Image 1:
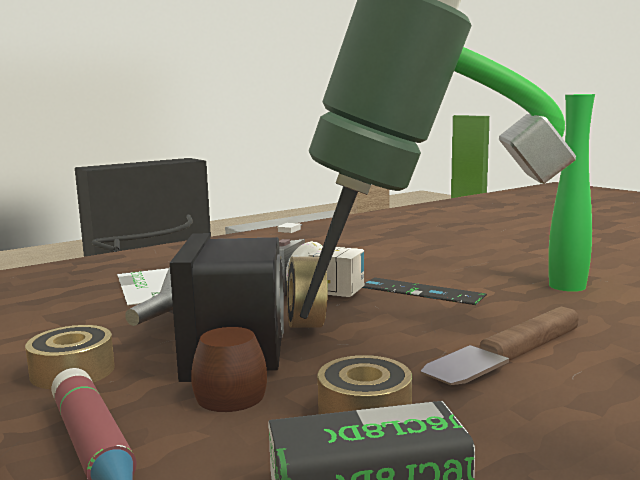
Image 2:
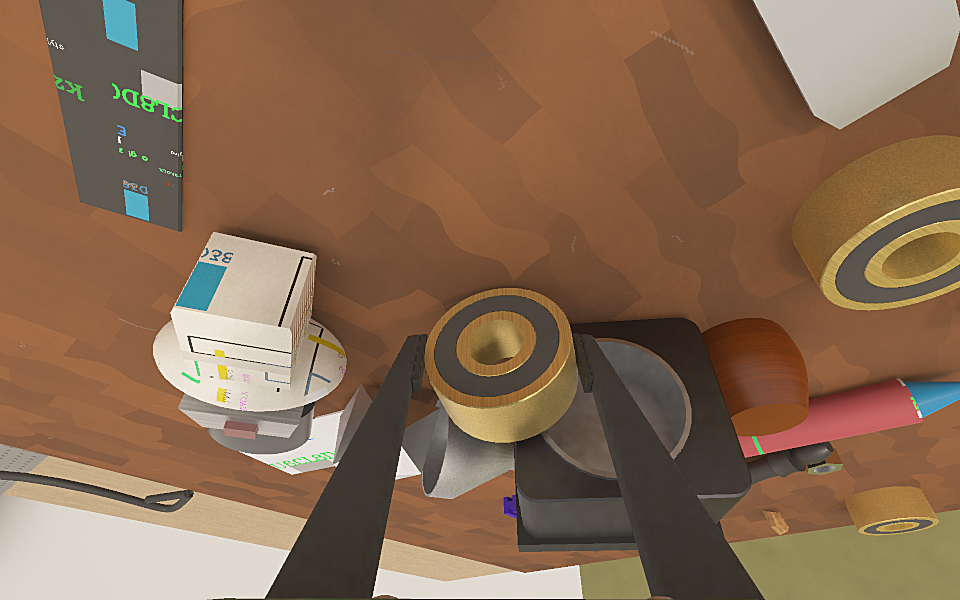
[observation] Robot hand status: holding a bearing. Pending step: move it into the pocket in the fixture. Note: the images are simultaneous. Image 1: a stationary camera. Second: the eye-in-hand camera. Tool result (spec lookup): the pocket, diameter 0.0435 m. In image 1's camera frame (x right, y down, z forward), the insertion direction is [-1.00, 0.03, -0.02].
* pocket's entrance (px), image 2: (609,401)
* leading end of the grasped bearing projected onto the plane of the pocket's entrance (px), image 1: (283,291)
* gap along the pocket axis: 4.3 mm
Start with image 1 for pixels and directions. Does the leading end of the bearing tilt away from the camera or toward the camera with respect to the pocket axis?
toward
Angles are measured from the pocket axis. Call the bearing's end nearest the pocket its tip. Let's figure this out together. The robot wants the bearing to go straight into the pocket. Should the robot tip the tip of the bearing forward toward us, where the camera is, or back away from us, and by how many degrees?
Back away from us, 9 degrees.
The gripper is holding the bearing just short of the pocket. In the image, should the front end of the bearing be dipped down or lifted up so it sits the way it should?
down
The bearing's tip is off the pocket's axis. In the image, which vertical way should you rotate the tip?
Down
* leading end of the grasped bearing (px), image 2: (508,378)
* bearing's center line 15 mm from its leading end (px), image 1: (315,292)
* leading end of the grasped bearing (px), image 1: (290,291)
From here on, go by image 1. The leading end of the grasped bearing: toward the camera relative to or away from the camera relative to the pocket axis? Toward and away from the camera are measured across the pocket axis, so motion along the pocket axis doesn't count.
away
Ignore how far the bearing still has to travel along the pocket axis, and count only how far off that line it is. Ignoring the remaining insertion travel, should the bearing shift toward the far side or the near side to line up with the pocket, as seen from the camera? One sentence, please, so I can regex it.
It should shift toward the near side.
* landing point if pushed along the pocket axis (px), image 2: (509,385)
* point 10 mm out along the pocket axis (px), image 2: (613,384)
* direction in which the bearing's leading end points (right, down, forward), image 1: [-0.99, -0.03, -0.16]
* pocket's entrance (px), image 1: (281,296)
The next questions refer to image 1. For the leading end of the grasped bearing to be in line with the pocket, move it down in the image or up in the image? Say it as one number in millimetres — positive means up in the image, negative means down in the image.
-2.4
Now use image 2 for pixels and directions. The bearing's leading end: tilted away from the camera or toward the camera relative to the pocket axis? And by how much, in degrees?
toward, 4°
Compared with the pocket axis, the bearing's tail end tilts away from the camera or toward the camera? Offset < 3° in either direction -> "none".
away
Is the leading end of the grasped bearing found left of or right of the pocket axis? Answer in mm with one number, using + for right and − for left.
-31.1
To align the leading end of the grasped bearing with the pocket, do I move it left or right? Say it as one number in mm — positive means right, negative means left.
+31.1
